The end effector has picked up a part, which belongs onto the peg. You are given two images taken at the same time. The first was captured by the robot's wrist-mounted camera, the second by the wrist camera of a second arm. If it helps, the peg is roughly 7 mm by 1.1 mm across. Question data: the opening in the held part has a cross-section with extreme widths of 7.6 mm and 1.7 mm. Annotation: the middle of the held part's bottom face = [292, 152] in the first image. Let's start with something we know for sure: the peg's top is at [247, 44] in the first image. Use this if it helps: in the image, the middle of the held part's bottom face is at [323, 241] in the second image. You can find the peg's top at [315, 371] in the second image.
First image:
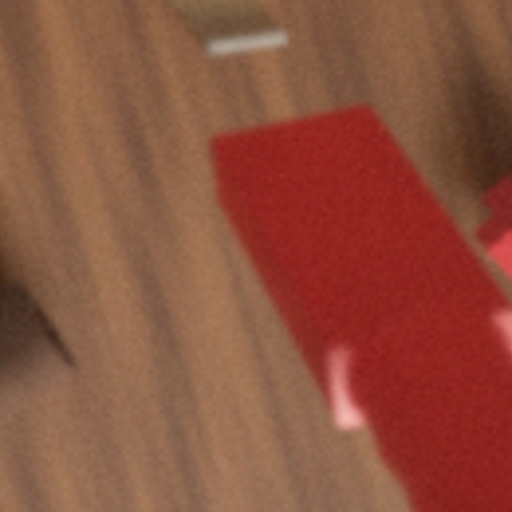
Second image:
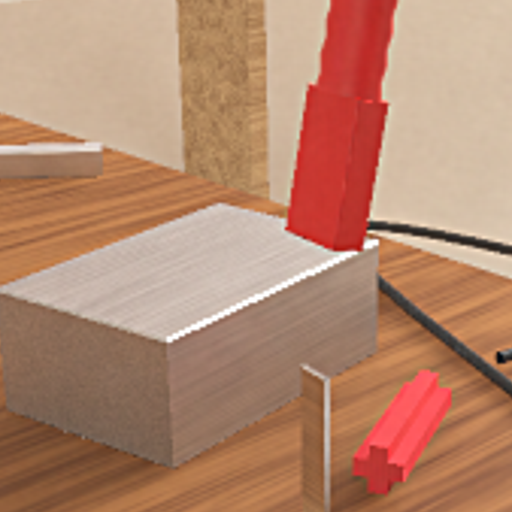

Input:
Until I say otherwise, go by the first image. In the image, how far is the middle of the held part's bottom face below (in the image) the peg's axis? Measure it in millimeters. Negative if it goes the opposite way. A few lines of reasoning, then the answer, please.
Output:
Leading end at [292, 152], peg at [247, 44]
Gap along the axis ≈ 24.4 mm
Pushed straight on, it lands at [193, 35]
Its miss has a component of 8.2 px toward the top of the picture
Scale that way ≈ 10.89 px/mm
Offset = 8.2 / 10.89 = 0.8 mm
=> -0.8
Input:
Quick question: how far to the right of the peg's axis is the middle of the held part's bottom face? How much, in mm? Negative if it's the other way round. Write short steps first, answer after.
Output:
Leading end at [292, 152], peg at [247, 44]
Gap along the axis ≈ 24.4 mm
Pushed straight on, it lands at [193, 35]
Its miss has a component of 54.8 px to the left
Scale that way ≈ 11.37 px/mm
Offset = 54.8 / 11.37 = 4.8 mm
=> -4.8
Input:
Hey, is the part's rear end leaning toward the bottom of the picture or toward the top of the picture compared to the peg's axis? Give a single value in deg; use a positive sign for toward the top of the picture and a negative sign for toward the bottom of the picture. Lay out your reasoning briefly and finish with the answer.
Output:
Leading end at [292, 152]
30 mm back along its center line: [478, 449]
If it were straight, that would be at [471, 362]
The difference has a component of 92.8 px toward the bottom of the picture
At about 15.46 px/mm, that's 92.8 / 15.46 = 6.0 mm
Its rear end leans asin(6.0 / 30) = 12° that way, so its leading end points toward the top of the picture
=> -12
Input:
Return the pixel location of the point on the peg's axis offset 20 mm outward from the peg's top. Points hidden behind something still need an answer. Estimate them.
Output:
[333, 137]
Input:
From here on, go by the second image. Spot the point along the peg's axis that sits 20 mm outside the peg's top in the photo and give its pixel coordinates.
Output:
[314, 257]
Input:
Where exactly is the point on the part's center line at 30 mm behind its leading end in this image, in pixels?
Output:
[355, 47]
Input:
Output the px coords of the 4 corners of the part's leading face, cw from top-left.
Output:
[283, 230], [314, 230], [364, 251], [333, 252]
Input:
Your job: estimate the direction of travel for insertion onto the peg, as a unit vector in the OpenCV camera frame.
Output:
[-0.03, 0.88, 0.47]
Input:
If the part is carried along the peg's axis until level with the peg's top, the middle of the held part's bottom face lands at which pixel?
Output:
[324, 382]
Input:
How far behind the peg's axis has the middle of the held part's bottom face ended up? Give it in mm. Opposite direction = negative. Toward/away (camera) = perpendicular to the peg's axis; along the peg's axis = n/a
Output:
-4.7
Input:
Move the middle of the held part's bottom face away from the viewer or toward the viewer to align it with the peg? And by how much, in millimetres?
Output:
Away, 4.7 mm
